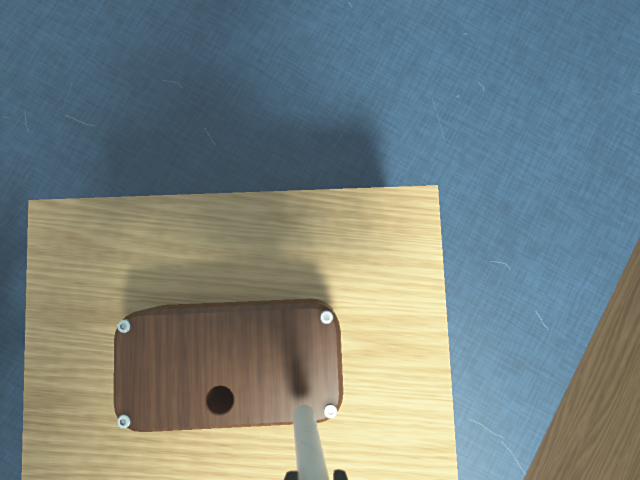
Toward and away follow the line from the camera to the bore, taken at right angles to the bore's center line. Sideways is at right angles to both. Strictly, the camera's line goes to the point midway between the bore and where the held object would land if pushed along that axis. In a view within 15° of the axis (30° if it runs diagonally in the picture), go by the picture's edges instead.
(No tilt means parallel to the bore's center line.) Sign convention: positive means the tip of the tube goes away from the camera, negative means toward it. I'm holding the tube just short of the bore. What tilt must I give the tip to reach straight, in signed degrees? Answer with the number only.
-2

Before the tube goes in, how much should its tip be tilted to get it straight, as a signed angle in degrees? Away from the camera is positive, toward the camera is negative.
-2°

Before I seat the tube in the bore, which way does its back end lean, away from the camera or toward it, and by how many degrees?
Toward the camera, by 2 degrees.

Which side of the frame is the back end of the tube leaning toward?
Right

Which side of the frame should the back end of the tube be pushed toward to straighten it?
Left

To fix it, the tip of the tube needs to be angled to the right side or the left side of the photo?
It needs to be angled to the right side.

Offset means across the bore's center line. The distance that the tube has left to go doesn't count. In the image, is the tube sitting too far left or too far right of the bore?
Right

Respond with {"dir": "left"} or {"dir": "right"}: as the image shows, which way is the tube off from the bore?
{"dir": "right"}
